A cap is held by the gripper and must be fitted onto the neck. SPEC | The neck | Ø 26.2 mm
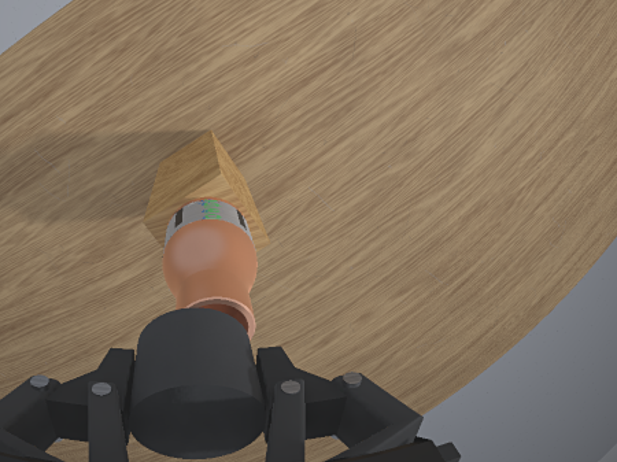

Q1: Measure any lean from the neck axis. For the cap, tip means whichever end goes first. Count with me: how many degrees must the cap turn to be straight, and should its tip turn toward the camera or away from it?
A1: 3 degrees, away from the camera.

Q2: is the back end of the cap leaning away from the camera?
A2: yes

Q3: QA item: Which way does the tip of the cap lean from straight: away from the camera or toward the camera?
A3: The tip leans 3° toward the camera.

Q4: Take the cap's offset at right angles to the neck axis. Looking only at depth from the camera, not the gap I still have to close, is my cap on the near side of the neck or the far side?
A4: It's on the near side.

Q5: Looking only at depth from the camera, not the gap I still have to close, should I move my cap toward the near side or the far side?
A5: Toward the far side.

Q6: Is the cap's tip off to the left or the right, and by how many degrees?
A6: The left, 2°

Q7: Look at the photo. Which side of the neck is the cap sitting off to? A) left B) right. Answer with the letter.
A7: A
